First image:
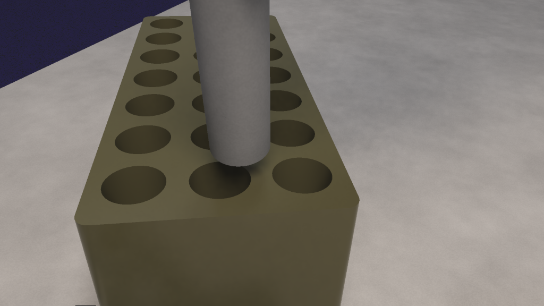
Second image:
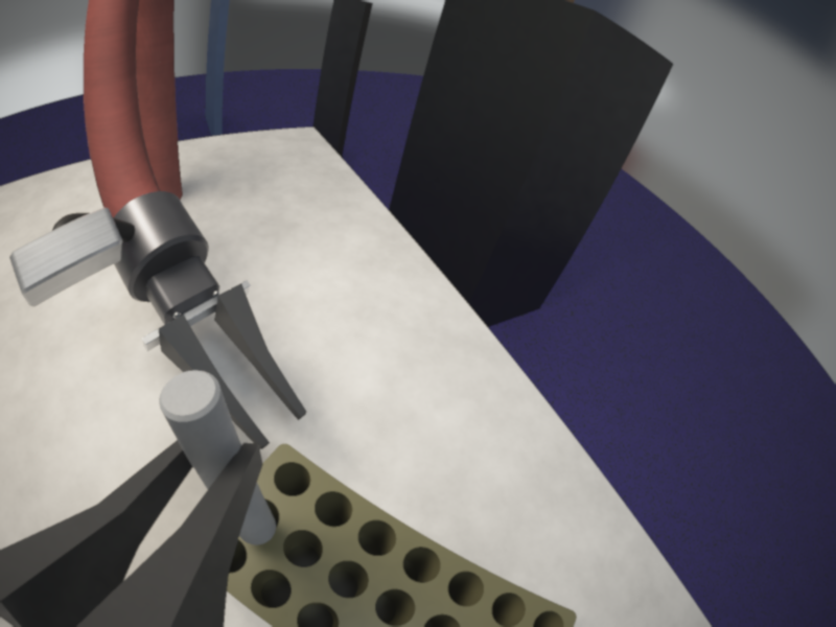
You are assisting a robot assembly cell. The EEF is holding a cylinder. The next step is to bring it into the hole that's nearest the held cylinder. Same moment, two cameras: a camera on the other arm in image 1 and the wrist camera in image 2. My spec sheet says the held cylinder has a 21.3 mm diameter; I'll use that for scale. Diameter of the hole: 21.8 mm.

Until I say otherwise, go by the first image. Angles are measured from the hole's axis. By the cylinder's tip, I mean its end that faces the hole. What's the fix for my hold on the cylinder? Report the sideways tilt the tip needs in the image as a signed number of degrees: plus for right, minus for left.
-3°

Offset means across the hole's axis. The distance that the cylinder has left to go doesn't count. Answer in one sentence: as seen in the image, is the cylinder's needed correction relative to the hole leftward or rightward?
Its needed correction is leftward.

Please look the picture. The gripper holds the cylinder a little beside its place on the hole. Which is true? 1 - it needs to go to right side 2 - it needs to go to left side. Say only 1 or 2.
2

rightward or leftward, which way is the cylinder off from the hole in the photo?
rightward

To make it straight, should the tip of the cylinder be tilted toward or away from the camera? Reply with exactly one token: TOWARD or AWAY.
TOWARD

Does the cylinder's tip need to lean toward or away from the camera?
It needs to lean toward the camera.

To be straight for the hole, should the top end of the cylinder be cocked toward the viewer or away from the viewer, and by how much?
Away from the viewer, 11°

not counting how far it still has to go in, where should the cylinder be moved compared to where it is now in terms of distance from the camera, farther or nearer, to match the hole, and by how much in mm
nearer, 5.1 mm

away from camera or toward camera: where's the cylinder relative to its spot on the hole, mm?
away from camera, 5.1 mm
